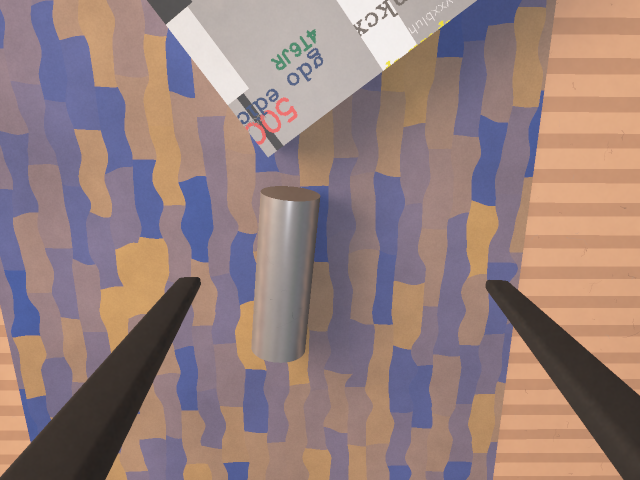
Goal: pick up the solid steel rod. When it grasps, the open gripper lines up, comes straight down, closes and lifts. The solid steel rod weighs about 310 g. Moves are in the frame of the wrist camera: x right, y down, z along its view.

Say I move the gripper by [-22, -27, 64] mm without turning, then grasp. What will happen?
It's held firmly, and lifts cleanly.

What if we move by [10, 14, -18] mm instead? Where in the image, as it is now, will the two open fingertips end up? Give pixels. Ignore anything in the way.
[221, 335] and [541, 338]

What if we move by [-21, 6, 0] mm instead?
[134, 299] and [419, 301]
